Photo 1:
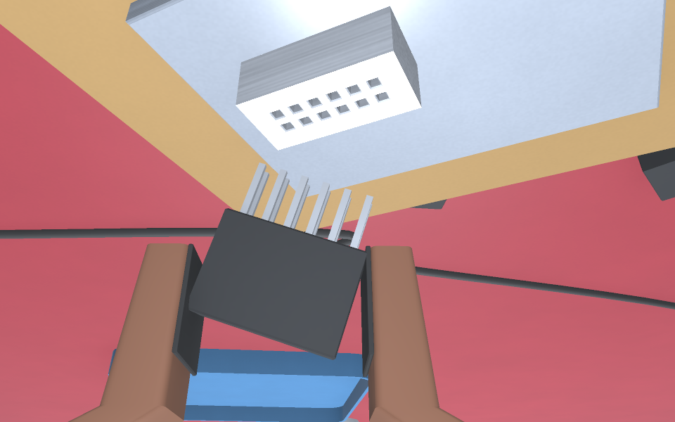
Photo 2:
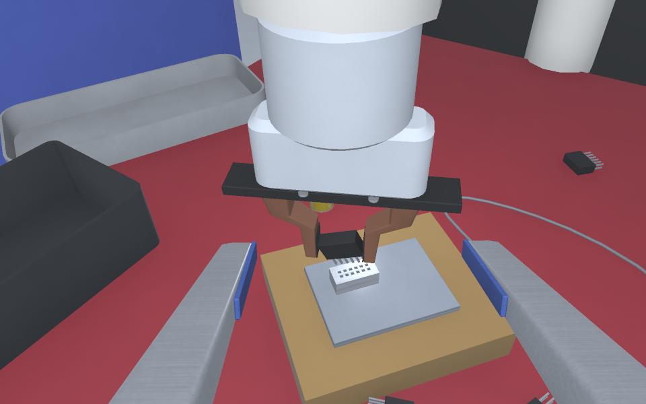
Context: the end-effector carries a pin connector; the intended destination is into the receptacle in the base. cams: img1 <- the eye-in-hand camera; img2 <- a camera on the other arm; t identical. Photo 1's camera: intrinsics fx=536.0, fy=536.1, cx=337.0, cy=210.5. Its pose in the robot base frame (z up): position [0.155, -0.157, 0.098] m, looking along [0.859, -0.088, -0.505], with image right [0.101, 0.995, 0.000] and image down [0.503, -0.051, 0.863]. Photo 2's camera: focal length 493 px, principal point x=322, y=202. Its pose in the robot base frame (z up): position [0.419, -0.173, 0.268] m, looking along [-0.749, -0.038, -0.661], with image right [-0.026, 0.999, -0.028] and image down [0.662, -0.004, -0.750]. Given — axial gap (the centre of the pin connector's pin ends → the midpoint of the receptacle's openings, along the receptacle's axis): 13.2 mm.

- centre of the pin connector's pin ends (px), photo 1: x=316, y=184
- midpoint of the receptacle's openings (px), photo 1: x=328, y=106
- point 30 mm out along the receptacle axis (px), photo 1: x=326, y=274
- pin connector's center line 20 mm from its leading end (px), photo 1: x=272, y=305
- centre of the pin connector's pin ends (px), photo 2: x=350, y=259
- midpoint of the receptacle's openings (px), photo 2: x=354, y=270
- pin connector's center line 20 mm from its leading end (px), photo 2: x=339, y=242
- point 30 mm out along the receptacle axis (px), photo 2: x=354, y=235
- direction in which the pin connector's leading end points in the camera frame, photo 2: [0.36, 0.58, 0.73]
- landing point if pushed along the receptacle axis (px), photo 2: x=350, y=274
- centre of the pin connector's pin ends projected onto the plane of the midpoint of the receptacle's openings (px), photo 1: x=318, y=119
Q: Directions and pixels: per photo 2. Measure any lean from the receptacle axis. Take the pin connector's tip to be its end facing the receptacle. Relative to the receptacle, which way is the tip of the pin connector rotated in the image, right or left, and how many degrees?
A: Right, 19 degrees
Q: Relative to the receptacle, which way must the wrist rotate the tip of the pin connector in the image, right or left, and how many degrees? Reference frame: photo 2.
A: Left, 19 degrees
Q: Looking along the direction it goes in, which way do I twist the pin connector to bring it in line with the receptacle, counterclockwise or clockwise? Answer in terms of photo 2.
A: Twist it 27° counterclockwise.
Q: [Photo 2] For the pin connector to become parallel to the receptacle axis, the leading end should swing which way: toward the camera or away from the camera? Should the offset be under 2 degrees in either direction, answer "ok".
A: toward
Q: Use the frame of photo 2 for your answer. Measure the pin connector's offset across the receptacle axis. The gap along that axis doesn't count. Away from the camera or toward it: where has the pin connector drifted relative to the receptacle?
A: Toward it
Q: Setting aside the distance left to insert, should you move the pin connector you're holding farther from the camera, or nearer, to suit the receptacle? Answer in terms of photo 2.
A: Farther
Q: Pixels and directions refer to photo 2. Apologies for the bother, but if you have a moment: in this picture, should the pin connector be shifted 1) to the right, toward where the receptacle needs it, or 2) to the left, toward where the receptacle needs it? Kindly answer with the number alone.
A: 1
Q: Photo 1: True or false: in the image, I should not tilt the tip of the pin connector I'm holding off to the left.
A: False
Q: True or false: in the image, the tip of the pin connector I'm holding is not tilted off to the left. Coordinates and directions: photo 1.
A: True
